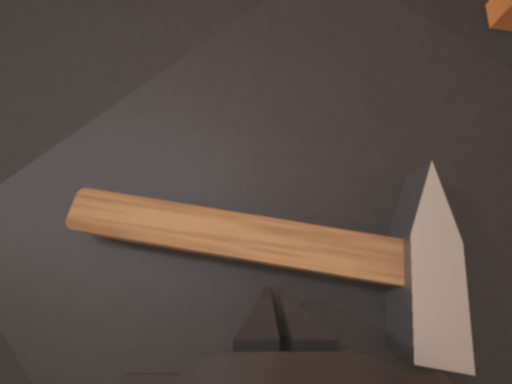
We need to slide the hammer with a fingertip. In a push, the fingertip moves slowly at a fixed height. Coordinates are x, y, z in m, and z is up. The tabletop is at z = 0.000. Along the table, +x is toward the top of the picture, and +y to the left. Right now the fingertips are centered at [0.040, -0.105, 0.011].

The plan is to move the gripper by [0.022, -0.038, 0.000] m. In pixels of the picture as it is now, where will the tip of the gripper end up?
[346, 252]

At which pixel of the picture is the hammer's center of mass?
[401, 269]

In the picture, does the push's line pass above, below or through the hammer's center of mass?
Above it

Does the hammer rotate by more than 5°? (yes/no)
yes
